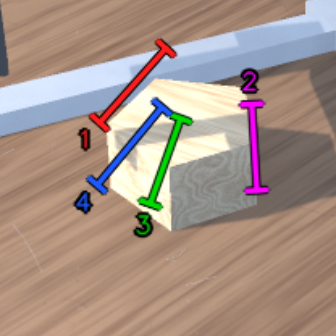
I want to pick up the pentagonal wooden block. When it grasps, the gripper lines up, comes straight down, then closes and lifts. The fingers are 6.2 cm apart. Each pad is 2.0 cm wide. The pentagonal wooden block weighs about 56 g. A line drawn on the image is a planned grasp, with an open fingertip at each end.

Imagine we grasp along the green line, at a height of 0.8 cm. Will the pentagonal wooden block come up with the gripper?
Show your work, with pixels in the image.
Open fingertips: [150, 203] and [180, 118]
Way in: a finger hits the pentagonal wooden block at [170, 159].
Answer: No.
